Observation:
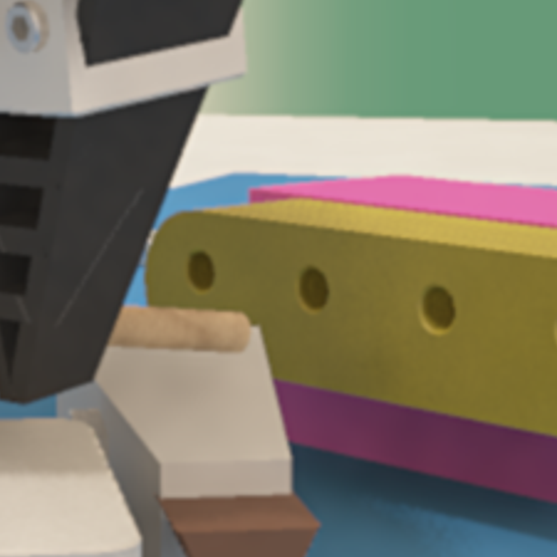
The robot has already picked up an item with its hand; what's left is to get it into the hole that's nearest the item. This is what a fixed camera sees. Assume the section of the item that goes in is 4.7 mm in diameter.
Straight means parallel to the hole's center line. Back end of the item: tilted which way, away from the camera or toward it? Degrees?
Away from the camera, 2°
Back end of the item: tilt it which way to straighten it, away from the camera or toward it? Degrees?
Toward the camera, 2°
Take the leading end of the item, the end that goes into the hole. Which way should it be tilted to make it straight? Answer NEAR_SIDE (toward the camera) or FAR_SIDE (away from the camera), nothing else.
FAR_SIDE
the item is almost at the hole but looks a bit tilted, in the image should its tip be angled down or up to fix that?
its tip should be angled up.
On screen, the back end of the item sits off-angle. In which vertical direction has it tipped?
Up
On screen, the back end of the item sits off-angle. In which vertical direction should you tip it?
Down
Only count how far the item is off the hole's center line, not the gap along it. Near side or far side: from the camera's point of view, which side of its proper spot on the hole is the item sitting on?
Far side
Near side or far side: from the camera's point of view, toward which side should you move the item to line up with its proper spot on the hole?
Near side
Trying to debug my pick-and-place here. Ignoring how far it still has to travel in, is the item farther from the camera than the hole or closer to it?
Farther
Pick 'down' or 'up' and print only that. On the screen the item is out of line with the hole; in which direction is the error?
up
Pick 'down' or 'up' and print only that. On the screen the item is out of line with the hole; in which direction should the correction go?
down
